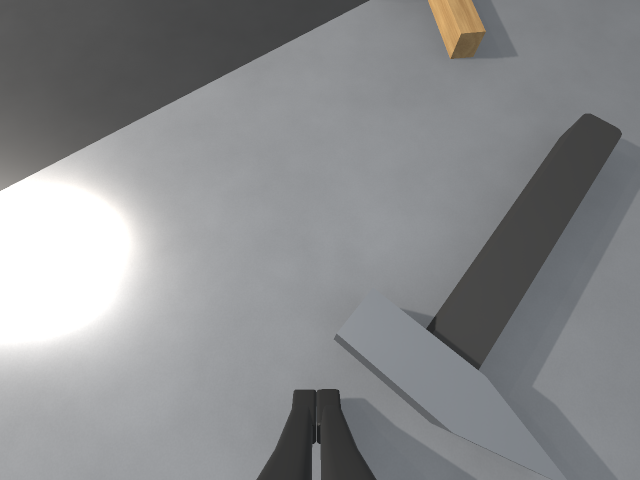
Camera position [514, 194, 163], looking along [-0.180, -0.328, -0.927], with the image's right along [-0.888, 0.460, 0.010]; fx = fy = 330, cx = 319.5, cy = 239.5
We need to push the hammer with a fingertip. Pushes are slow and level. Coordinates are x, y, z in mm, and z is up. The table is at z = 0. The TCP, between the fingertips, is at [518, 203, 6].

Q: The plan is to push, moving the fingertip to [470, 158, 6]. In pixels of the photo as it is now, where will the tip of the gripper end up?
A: [361, 260]

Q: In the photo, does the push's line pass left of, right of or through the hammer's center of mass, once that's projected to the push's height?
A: Left of it

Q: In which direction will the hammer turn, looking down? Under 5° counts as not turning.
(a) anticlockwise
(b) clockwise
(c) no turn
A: b

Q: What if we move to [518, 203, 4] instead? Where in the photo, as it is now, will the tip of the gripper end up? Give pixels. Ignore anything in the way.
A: [316, 398]

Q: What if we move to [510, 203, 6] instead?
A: [332, 388]

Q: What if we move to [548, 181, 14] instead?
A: [227, 384]

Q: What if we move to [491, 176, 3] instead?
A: [340, 312]
